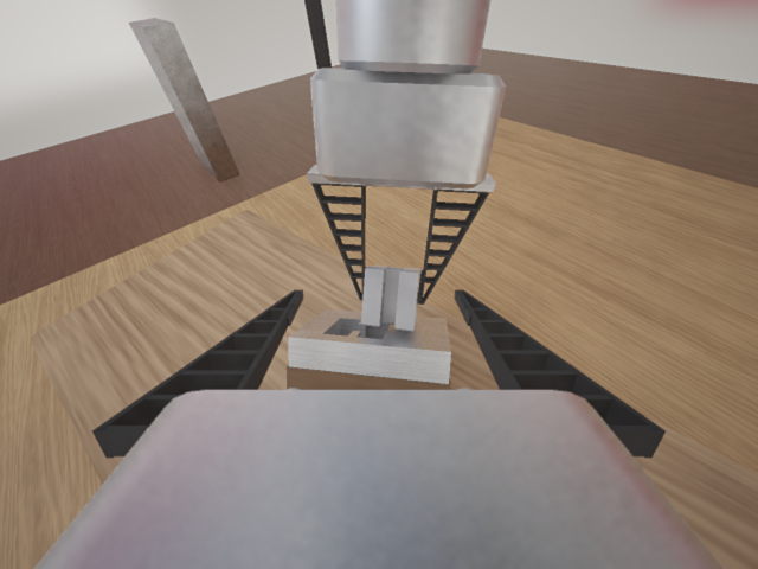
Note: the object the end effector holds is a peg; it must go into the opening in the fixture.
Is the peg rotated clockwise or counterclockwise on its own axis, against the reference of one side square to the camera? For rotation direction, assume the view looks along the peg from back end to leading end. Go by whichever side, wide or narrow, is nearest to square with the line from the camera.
clockwise
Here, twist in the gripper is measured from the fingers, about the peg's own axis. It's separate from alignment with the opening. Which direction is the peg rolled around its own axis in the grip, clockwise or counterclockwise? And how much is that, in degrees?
clockwise, 7°
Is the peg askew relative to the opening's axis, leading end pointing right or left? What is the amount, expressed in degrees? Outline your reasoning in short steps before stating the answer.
Leading end at (390, 322)
30 mm back along its center line: (394, 280)
If it were straight, that would be at (392, 281)
The difference has a component of 2.0 px right
At about 1.42 px/mm, that's 2.0 / 1.42 = 1.4 mm
Its back end leans asin(1.4 / 30) = 3° that way, so its leading end points left
So: left, 3°
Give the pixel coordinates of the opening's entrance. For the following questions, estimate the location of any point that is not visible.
(359, 327)
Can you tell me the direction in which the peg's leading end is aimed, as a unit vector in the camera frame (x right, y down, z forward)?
[-0.08, 0.99, 0.12]
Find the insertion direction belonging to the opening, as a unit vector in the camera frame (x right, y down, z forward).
[-0.03, 0.99, 0.17]
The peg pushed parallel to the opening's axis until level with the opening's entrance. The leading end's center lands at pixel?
(390, 327)
